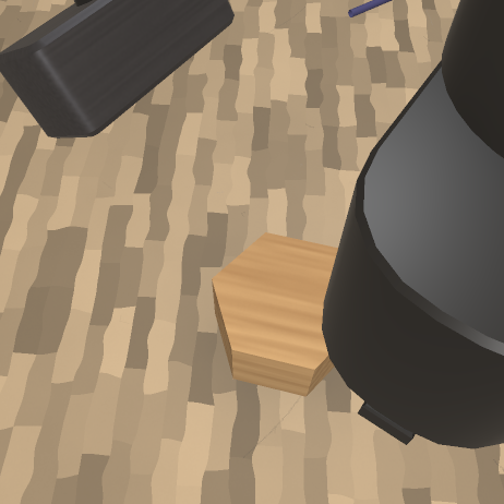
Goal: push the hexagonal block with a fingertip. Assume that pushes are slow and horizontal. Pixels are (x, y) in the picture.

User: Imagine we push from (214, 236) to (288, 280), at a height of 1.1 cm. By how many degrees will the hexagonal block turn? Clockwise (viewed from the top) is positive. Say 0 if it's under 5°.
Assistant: 15
